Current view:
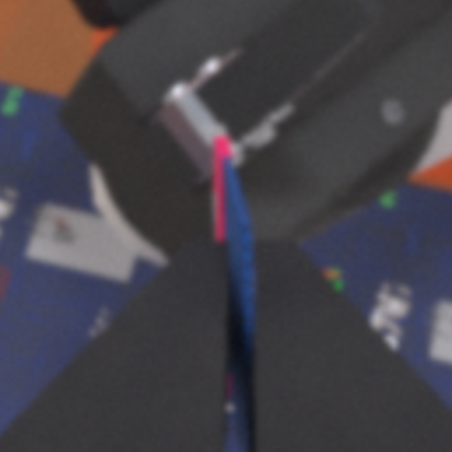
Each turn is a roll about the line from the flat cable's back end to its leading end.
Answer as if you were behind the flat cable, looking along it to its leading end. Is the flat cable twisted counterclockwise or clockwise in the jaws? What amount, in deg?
2° counterclockwise
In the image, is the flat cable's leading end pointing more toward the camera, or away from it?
away
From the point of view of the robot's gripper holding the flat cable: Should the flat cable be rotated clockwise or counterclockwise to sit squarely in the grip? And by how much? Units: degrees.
2° clockwise
